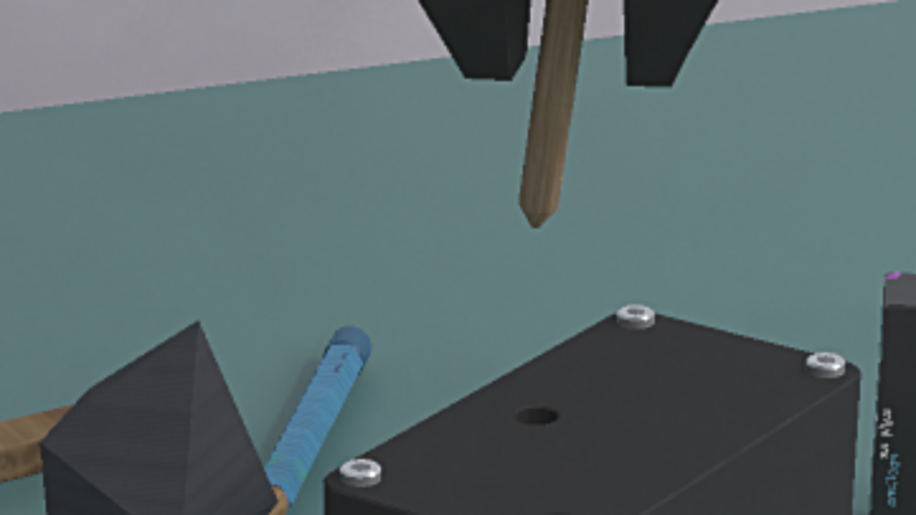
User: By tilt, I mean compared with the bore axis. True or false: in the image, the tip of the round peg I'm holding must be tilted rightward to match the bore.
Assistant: True
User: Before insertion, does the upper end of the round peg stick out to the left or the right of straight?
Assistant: right
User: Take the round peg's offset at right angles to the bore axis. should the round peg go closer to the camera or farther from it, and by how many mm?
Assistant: closer to the camera, 3.0 mm
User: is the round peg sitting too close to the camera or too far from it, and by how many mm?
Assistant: too far from the camera, 3.0 mm
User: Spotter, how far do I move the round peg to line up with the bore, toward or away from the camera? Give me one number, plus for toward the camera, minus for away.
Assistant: +3.0 mm
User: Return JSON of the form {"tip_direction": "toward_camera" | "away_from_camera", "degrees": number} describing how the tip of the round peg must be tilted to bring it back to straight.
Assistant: {"tip_direction": "toward_camera", "degrees": 7}
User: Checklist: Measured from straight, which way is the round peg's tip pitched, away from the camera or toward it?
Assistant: The tip is pitched 7° away from the camera.
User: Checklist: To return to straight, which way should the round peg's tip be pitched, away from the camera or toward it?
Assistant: The tip should be pitched 7° toward the camera.
